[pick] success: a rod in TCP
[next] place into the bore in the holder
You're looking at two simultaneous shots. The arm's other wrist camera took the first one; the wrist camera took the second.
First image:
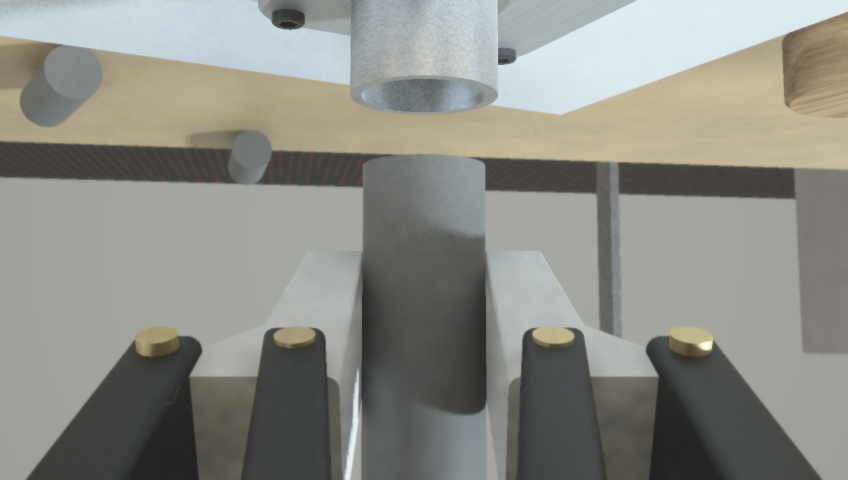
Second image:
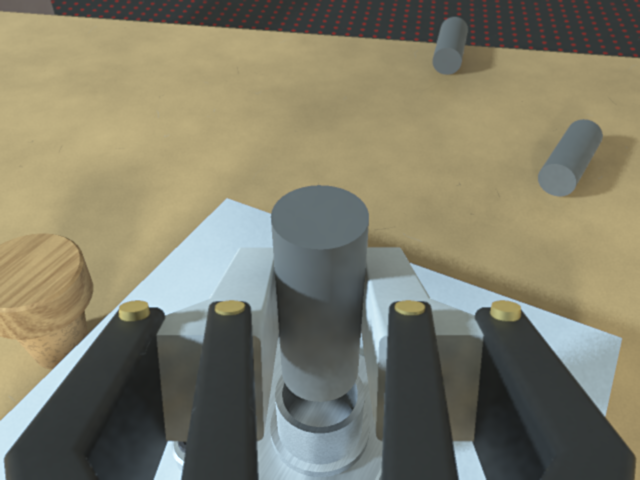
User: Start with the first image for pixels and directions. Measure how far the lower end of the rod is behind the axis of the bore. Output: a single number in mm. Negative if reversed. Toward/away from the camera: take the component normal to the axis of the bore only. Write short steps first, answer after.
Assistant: The first image: tip at (424, 166), bore at (424, 96)
The second image: tip at (319, 368), bore at (319, 392)
Let g be the gap along the axis, d the offset away from the first image's camera, and s the offset to the right in the first image
s ≈ 0.0 mm
In the first image it looks 10.3 mm out along the axis: 0.96 g + 0.26 d = 10.3
In the second image it looks 5.6 mm out along the axis: 0.55 g + 0.84 d = 5.6
Solving: g = 10.8 mm, d = -0.4 mm
Answer: -0.4

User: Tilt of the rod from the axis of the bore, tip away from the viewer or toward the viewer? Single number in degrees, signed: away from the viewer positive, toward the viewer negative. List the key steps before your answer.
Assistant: If it were straight, the rod would be seen about 79° from end-on
It's seen about 79° from end-on
Its rear end leans 79 - 79 = 0°
Answer: 0

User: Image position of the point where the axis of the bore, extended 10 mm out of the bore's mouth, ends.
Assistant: (424, 161)

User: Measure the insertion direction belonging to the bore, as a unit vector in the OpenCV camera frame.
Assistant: [0.00, -0.99, 0.11]

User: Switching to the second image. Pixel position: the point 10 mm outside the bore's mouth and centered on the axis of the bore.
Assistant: (319, 369)

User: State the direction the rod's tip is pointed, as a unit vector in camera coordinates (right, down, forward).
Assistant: [0.00, 0.73, 0.68]

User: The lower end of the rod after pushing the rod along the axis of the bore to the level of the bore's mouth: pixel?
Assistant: (319, 394)

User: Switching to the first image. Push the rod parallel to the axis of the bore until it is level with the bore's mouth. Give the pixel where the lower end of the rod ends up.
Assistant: (424, 96)
